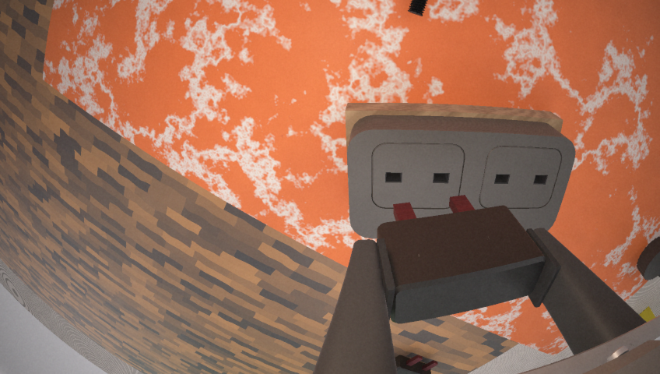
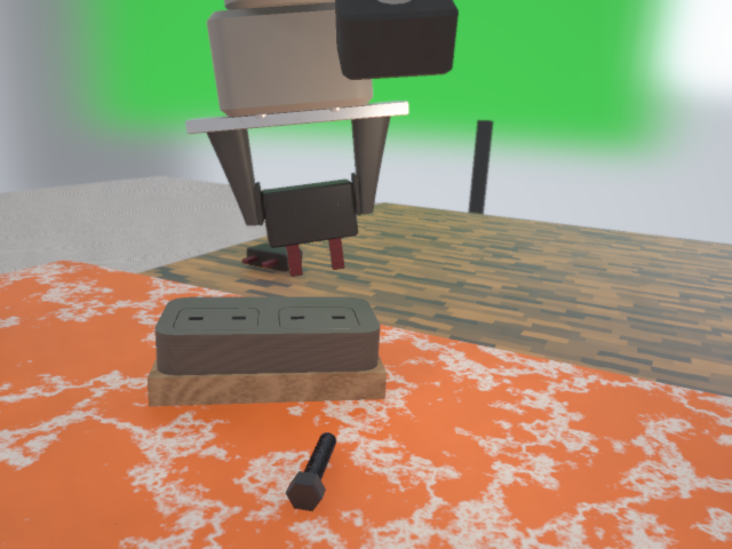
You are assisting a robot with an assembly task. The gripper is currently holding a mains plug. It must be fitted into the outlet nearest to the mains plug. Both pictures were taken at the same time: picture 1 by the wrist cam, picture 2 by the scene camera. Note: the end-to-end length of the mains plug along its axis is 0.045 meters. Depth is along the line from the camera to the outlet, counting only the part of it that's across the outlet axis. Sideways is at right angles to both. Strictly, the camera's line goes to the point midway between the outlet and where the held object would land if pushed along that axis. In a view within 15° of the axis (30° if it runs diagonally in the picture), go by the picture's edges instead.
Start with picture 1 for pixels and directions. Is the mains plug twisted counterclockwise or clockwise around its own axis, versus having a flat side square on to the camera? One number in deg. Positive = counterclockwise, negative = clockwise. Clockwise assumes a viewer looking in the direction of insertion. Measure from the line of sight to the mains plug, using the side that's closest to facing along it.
-25
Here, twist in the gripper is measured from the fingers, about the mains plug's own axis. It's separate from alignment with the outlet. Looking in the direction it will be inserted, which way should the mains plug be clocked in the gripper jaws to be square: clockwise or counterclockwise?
Clockwise
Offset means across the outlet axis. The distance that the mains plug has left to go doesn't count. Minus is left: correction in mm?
-2.3 mm
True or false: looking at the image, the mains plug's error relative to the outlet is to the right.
True
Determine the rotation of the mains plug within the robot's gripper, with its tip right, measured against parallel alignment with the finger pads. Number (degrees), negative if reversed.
-1
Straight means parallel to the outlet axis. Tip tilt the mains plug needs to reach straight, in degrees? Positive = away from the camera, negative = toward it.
+3°
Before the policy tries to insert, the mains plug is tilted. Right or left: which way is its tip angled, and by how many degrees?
Left, 8 degrees
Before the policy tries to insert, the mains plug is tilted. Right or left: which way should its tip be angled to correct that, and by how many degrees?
Right, 8 degrees
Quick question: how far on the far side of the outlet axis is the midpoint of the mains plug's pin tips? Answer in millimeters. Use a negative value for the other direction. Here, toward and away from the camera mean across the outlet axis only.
-2.9
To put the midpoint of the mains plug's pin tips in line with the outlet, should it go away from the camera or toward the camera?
Away
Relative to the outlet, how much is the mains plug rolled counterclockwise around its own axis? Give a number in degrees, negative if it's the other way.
3
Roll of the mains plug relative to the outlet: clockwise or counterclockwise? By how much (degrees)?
Counterclockwise, 3°
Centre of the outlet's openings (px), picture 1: (417, 177)
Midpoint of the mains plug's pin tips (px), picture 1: (429, 203)
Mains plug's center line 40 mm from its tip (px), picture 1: (467, 281)
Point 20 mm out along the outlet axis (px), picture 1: (423, 201)
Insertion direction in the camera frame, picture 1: [0.11, -0.49, 0.86]
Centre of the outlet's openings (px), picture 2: (318, 317)
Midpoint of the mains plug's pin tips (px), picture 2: (317, 272)
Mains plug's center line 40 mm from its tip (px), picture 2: (307, 195)
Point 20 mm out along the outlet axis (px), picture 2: (319, 281)
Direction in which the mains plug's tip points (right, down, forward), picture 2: [0.10, 0.95, 0.28]
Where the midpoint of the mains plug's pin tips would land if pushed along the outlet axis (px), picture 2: (316, 319)
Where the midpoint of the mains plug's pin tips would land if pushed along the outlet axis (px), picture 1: (421, 171)
